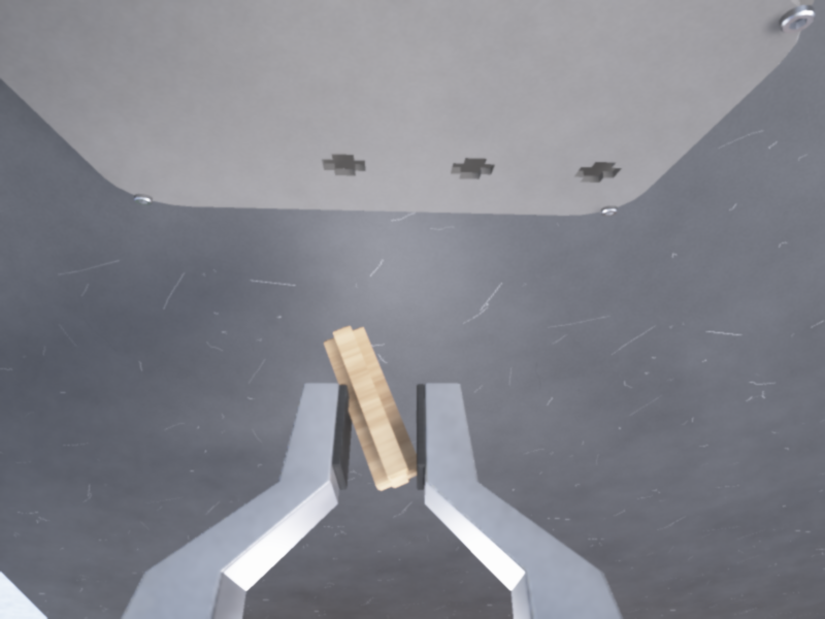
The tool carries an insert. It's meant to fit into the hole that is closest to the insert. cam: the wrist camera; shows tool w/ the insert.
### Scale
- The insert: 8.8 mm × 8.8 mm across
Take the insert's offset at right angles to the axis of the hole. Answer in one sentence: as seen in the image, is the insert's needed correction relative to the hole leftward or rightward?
Its needed correction is leftward.

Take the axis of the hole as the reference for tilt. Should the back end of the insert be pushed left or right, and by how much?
Left, 20°

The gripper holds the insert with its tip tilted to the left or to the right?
The tip is tilted to the left.

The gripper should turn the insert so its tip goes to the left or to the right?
So the tip goes to the right.

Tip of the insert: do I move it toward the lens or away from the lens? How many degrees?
Toward the lens, 20°

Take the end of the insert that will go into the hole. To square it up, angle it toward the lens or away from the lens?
Toward the lens

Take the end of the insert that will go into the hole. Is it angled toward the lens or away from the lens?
Away from the lens

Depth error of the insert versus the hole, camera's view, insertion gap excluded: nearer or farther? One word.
nearer

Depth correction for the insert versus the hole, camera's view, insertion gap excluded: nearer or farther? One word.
farther

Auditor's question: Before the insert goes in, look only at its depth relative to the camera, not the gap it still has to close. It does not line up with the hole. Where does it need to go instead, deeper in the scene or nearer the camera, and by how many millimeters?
Deeper in the scene, 4 mm
